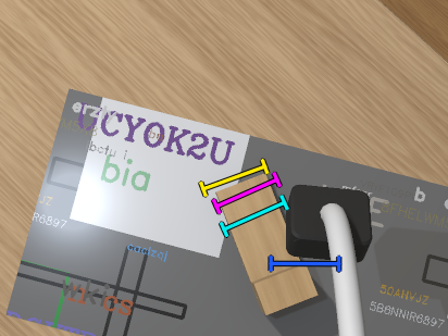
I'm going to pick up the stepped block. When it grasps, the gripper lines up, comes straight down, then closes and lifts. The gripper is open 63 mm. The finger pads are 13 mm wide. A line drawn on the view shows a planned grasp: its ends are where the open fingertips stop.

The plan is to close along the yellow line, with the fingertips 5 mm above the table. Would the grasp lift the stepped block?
No
